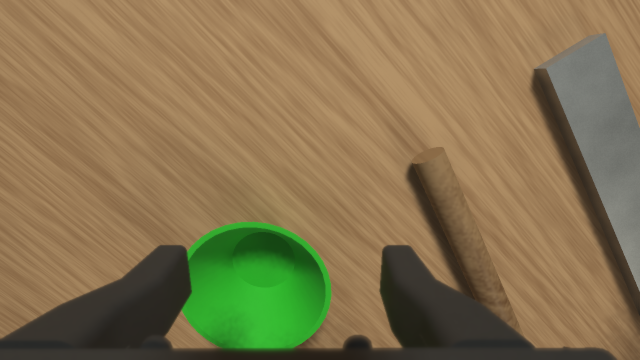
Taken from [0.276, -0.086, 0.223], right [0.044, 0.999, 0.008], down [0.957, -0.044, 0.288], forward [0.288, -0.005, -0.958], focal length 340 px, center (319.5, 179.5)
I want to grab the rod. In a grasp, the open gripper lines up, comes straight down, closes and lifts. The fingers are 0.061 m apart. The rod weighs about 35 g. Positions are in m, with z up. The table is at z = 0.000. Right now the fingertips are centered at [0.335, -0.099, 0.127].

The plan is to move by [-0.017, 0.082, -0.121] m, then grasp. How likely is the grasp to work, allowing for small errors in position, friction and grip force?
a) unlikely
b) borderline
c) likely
a

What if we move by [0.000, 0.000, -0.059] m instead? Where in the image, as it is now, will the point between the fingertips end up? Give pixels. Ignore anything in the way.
[296, 205]

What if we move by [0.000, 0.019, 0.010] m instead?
[348, 287]
